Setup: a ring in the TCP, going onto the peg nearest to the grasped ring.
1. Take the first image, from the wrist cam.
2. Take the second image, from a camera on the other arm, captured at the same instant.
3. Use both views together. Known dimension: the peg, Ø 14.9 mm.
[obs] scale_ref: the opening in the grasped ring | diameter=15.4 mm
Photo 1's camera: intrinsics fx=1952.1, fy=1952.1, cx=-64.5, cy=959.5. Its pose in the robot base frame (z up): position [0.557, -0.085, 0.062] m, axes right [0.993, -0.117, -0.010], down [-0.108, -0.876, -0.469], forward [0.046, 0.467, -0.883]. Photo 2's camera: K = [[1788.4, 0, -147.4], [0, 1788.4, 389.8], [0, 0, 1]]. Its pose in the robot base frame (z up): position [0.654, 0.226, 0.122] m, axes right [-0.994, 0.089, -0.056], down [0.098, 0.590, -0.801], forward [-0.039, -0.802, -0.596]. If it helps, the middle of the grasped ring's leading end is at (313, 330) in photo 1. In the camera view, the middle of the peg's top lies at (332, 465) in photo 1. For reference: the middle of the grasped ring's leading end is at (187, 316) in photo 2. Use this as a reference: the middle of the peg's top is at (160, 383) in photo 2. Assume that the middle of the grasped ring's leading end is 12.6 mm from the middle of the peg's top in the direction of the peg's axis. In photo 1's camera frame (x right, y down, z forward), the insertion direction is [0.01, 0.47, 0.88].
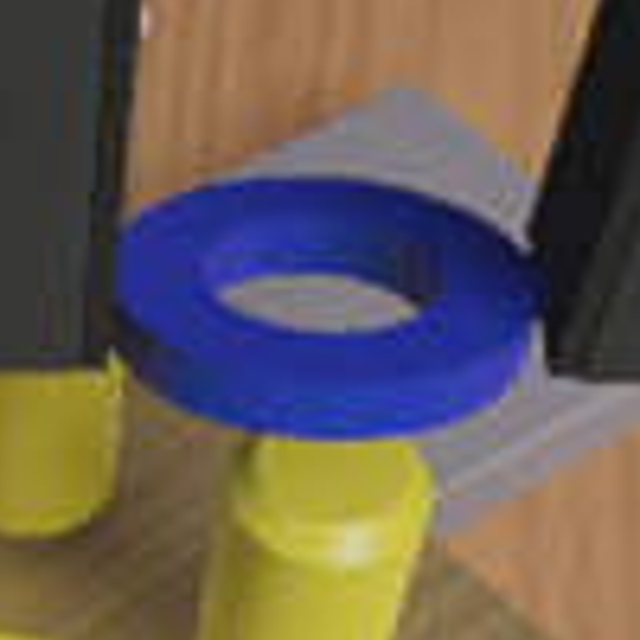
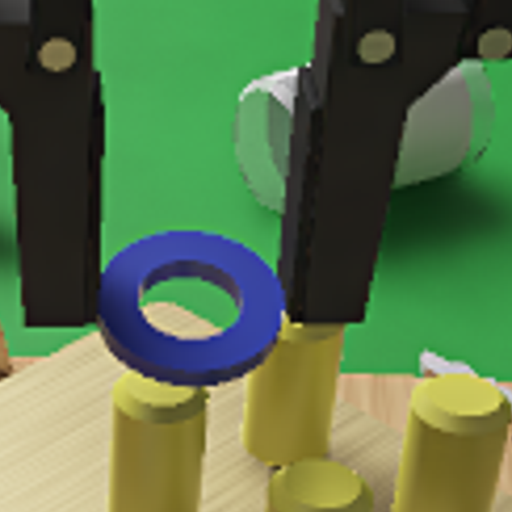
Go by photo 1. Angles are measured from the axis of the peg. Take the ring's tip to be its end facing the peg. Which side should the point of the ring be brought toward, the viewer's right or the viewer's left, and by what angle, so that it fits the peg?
The viewer's left, 4°
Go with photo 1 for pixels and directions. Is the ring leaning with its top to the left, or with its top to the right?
Top to the left
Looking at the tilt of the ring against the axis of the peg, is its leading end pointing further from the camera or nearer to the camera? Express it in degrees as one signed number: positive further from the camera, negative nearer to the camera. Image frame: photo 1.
-15
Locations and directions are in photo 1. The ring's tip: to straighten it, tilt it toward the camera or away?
Away, by 15°.
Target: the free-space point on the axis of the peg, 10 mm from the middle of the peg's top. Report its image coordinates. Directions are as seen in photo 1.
(358, 362)
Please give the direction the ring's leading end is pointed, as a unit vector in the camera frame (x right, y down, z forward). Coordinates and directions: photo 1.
[0.01, 0.69, 0.73]
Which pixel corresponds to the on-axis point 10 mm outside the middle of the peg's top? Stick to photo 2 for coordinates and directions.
(164, 330)
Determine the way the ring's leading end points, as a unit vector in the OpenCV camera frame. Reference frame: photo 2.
[0.06, 0.61, 0.79]
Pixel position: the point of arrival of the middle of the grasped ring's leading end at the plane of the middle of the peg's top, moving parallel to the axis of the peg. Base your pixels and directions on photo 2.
(183, 384)
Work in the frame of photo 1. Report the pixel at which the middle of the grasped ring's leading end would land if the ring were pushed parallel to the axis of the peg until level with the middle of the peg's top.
(285, 464)
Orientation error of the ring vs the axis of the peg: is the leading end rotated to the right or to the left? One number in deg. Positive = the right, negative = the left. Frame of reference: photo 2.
-2
